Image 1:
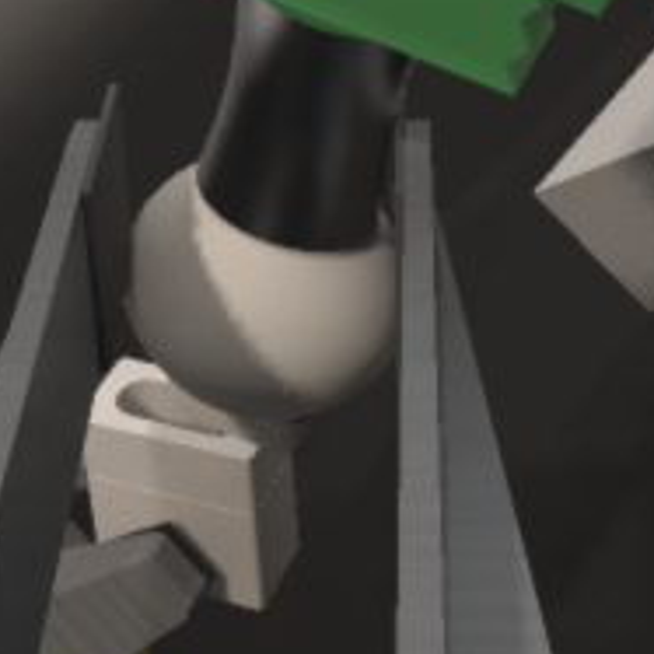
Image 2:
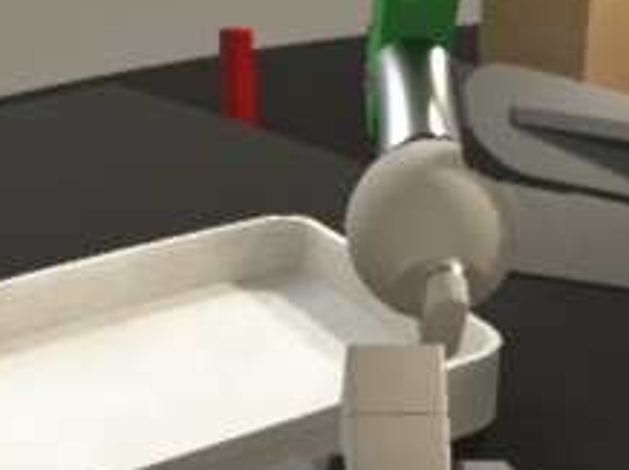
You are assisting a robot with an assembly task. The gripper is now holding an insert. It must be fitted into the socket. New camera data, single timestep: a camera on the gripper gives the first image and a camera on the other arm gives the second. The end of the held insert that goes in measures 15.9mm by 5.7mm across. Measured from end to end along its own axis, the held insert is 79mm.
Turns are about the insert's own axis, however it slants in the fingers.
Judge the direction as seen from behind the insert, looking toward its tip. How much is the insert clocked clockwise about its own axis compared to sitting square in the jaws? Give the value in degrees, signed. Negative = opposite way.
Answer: 20
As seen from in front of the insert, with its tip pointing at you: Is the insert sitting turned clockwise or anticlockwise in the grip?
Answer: Anticlockwise
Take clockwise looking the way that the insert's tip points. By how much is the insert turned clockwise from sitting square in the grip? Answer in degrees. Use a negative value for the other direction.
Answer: 20
